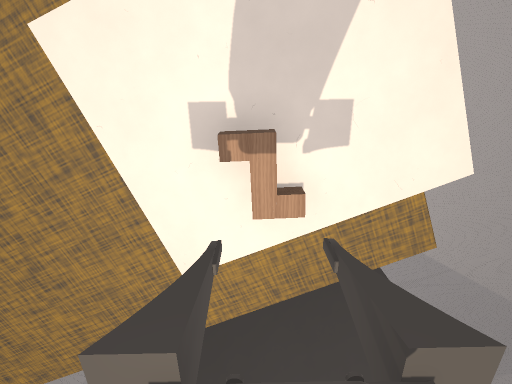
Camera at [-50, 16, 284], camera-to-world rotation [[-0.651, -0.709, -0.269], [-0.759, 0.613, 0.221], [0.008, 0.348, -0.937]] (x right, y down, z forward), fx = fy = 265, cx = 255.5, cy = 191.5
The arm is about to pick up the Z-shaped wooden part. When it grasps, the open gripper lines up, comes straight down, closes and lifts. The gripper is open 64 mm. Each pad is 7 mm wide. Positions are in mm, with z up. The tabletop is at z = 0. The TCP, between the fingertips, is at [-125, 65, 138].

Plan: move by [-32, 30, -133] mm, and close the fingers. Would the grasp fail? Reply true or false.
true
